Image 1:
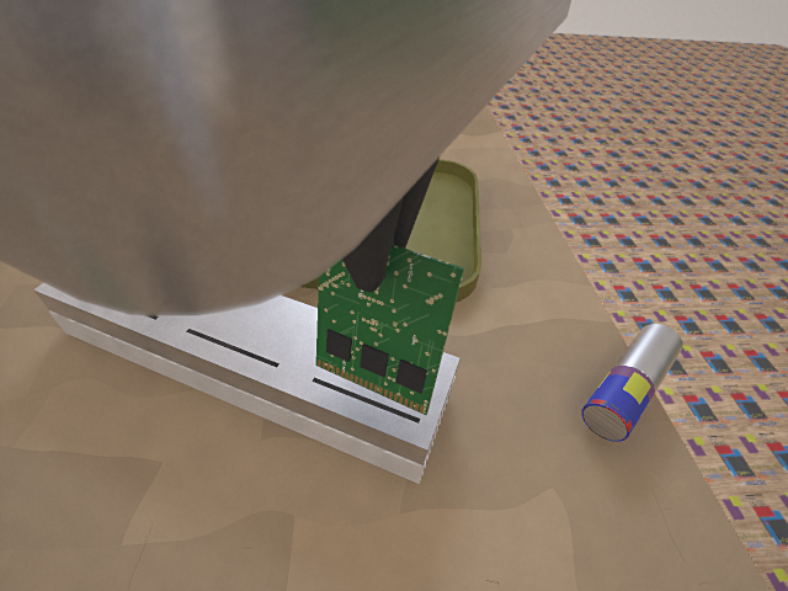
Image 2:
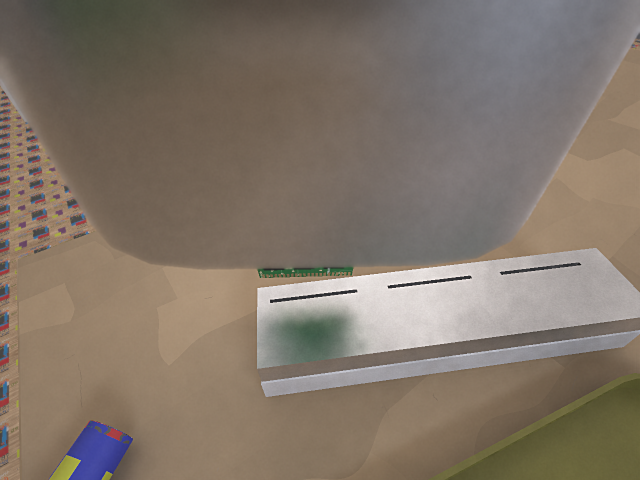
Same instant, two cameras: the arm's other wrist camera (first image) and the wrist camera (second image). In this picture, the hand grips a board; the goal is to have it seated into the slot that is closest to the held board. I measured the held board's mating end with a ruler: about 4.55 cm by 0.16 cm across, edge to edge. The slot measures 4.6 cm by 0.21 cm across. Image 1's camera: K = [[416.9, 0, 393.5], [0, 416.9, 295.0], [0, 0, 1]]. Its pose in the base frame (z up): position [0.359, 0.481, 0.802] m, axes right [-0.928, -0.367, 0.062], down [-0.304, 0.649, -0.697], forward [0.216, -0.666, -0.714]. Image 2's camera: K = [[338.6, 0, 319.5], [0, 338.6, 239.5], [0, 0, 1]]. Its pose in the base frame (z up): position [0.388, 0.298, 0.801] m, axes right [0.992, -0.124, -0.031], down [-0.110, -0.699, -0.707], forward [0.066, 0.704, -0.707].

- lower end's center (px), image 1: (369, 388)
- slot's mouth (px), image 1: (364, 399)
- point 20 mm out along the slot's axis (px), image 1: (365, 370)
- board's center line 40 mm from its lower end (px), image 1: (381, 297)
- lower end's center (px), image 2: (306, 275)
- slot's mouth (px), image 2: (313, 296)
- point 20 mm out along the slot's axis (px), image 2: (312, 271)
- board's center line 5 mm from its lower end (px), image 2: (305, 270)
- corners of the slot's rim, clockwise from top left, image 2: (269, 299), (356, 289), (357, 292), (269, 303)
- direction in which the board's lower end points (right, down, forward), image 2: [-0.01, 0.54, 0.84]
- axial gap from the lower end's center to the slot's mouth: 14.2 mm
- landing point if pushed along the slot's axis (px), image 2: (307, 292)
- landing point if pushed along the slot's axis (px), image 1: (368, 408)

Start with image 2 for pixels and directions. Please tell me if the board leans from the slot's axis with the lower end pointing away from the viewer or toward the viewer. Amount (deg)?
away, 13°

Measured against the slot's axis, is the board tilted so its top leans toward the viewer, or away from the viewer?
toward

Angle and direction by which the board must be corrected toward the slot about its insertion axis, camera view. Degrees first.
5° counterclockwise

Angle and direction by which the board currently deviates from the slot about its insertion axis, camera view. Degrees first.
5° clockwise

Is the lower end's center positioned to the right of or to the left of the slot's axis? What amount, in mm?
left, 3.1 mm

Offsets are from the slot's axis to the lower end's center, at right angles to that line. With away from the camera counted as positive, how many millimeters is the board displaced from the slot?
2.7 mm

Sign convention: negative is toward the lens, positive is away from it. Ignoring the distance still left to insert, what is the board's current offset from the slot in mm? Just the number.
2.7
